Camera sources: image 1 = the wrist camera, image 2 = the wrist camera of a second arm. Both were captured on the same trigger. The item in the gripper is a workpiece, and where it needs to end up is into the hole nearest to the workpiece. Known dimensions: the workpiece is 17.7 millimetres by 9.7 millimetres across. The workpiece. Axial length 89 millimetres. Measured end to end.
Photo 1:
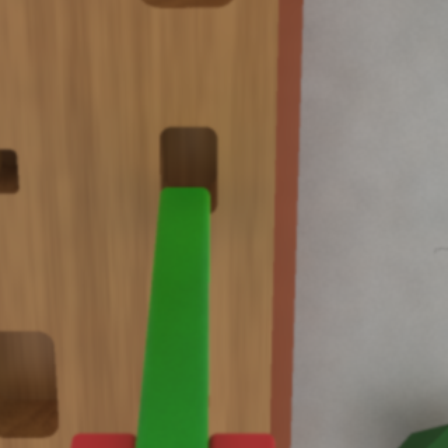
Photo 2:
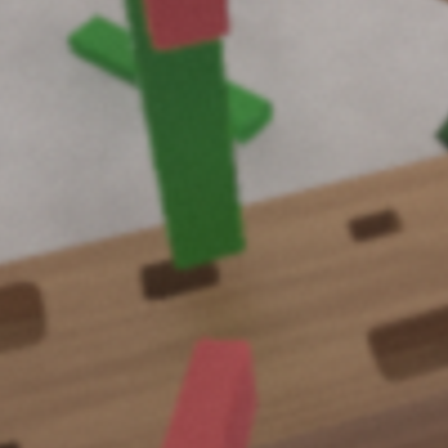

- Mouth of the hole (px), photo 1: [188, 171]
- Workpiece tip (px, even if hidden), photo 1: [185, 226]
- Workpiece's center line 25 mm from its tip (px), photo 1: [182, 289]
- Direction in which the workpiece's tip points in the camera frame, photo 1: [0.00, -0.38, 0.92]
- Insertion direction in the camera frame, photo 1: [0.00, -0.38, 0.92]
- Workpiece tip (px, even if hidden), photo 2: [207, 248]
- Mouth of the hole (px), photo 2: [179, 275]
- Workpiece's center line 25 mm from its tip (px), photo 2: [196, 177]
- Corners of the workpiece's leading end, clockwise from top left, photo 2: [172, 243], [235, 228], [243, 252], [179, 268]
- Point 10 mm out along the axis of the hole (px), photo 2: [173, 250]
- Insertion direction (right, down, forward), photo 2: [-0.06, 0.73, 0.68]
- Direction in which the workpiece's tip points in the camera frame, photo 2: [-0.06, 0.73, 0.68]
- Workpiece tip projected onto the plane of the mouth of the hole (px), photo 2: [211, 269]
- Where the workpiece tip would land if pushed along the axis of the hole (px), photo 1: [185, 207]
